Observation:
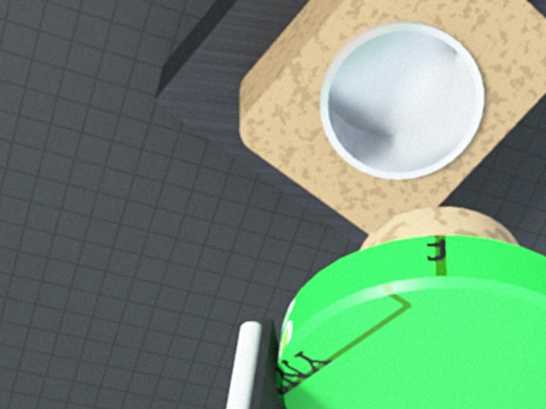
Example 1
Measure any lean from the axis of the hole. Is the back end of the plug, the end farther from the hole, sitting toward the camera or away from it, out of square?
Away from it

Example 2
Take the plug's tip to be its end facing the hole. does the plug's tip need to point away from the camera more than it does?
yes

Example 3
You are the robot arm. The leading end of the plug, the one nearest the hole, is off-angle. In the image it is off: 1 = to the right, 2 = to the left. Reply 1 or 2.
1

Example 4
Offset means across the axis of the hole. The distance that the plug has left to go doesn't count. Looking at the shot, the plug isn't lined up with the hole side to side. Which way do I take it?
Right

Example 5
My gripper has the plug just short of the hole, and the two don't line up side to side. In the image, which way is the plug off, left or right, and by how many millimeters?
Left, 4.8 mm

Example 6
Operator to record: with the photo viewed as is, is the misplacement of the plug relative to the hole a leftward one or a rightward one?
Leftward
